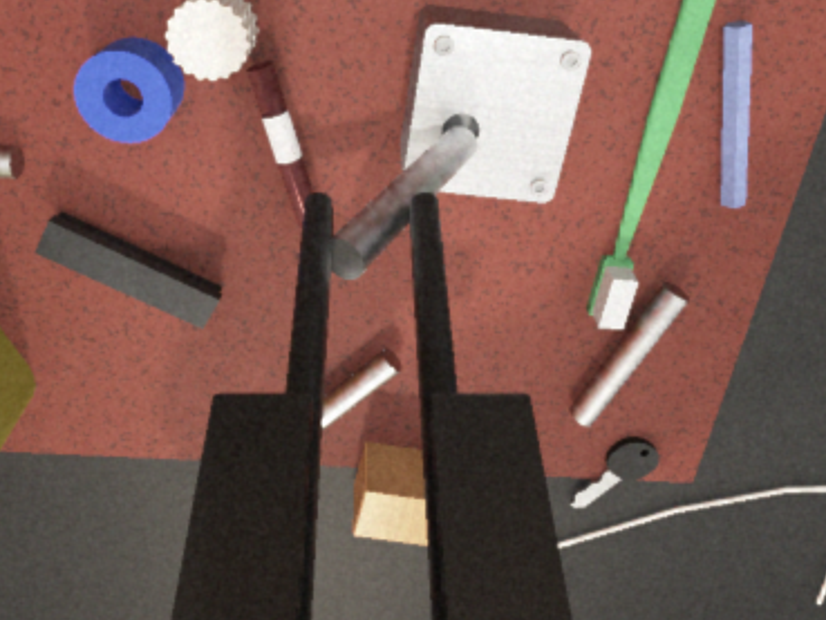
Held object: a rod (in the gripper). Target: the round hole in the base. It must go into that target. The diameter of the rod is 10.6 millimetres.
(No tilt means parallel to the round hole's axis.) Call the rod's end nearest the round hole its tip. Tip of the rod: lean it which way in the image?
Left
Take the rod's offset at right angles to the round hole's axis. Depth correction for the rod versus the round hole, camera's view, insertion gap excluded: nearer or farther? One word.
nearer
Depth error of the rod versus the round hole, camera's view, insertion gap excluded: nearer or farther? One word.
farther
